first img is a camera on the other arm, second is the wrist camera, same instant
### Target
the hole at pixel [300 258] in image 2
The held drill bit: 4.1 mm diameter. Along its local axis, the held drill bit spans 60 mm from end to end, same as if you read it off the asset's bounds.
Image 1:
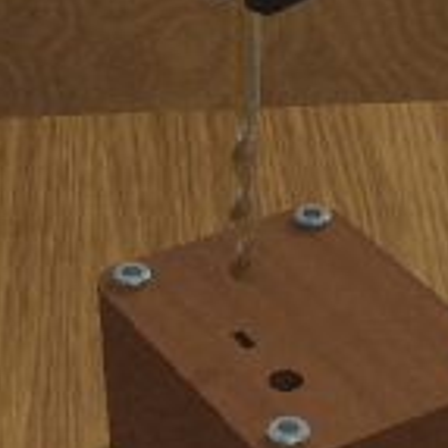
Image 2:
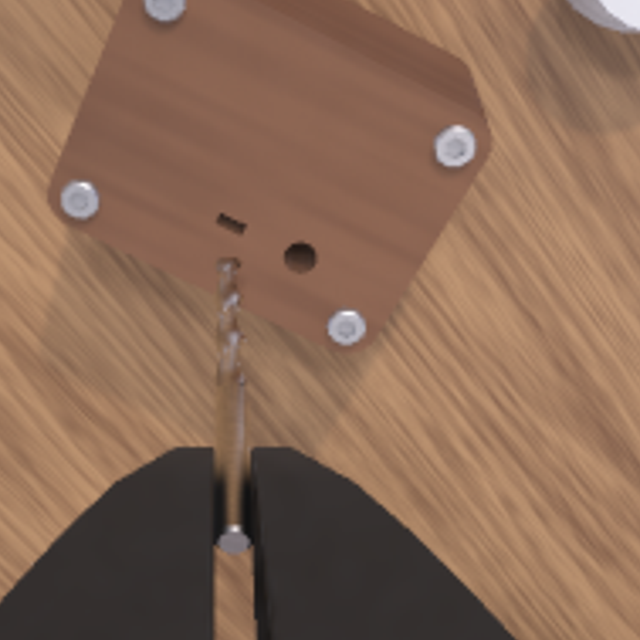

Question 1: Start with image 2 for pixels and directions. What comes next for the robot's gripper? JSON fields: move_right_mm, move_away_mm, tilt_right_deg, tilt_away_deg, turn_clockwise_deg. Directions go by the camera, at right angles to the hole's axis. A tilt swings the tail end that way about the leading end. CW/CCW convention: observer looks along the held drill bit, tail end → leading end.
{"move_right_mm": 10.8, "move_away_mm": 2.3, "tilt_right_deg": -7, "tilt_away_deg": -5, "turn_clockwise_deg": 0}
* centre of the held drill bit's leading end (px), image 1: (241, 279)
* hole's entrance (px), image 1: (285, 380)
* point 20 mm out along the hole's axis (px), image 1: (284, 267)
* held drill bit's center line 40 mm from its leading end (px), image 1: (245, 54)
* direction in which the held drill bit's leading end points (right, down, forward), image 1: [-0.05, 0.67, 0.74]
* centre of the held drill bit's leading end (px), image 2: (229, 262)
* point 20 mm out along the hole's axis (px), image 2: (293, 312)
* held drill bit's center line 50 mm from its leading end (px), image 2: (232, 479)
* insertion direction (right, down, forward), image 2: [0.11, -0.50, 0.86]
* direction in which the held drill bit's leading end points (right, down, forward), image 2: [0.00, -0.60, 0.80]
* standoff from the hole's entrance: 12.0 mm
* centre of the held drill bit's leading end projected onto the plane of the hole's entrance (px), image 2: (236, 232)
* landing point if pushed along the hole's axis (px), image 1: (243, 345)
